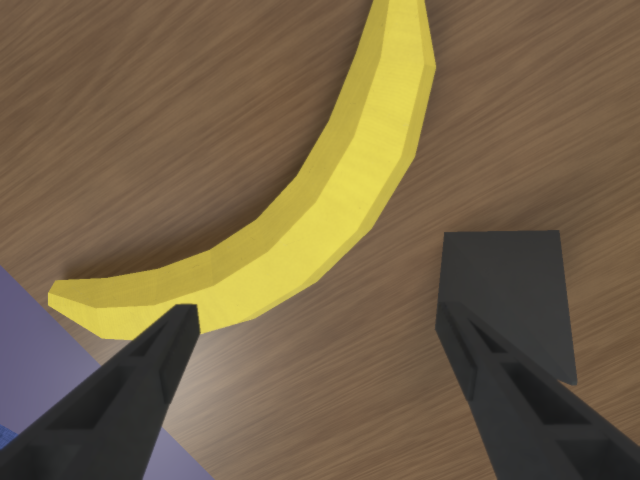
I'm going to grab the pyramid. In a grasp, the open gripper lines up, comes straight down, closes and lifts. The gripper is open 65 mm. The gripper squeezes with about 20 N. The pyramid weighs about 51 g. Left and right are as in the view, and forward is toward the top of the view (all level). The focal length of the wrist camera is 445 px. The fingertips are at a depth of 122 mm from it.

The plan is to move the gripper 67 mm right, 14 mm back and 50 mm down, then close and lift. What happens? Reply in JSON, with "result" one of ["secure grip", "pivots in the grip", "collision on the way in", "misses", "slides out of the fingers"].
{"result": "secure grip"}

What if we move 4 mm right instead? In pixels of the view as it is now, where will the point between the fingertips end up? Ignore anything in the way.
[331, 317]

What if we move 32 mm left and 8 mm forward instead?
[196, 293]

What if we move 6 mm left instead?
[294, 317]

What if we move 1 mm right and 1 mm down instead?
[322, 315]

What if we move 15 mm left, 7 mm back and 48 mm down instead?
[278, 265]

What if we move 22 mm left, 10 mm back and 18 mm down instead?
[248, 314]

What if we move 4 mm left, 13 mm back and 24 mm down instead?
[305, 313]
